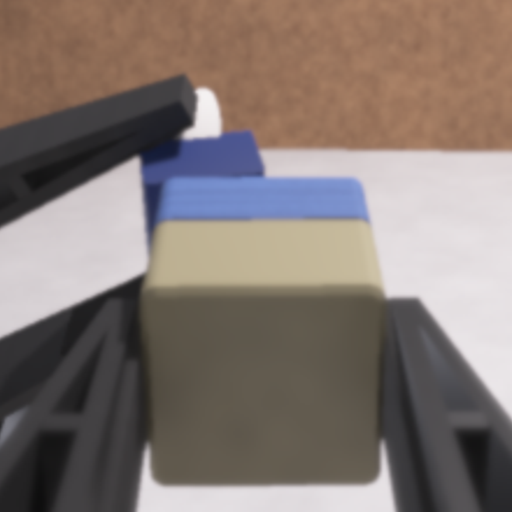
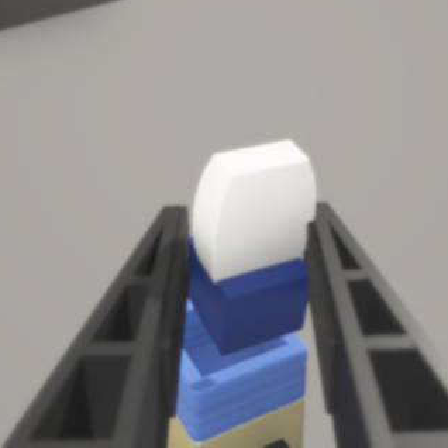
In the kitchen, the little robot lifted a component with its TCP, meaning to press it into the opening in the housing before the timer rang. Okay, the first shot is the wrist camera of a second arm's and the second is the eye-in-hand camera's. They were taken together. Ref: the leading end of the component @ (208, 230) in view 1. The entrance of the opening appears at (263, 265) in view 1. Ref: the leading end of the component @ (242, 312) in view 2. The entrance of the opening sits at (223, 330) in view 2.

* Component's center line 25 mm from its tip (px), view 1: (188, 146)
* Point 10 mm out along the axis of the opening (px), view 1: (262, 224)
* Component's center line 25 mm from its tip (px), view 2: (258, 185)
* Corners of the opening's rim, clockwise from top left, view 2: (163, 318), (241, 292), (286, 343), (201, 376)
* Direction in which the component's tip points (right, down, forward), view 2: [-0.09, 0.89, 0.45]
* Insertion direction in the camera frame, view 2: [0.00, 0.94, 0.34]
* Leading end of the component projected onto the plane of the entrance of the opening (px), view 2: (241, 353)
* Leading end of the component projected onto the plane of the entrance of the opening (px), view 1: (204, 265)
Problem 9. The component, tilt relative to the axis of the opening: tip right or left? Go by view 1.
Right
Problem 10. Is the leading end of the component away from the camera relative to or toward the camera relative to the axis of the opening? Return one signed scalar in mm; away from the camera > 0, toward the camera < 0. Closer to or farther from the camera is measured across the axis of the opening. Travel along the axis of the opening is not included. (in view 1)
0
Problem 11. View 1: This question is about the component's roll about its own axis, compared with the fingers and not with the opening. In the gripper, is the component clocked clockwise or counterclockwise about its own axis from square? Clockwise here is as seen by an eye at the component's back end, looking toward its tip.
Counterclockwise
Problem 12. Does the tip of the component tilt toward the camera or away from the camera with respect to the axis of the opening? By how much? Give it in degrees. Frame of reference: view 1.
Away, 1°
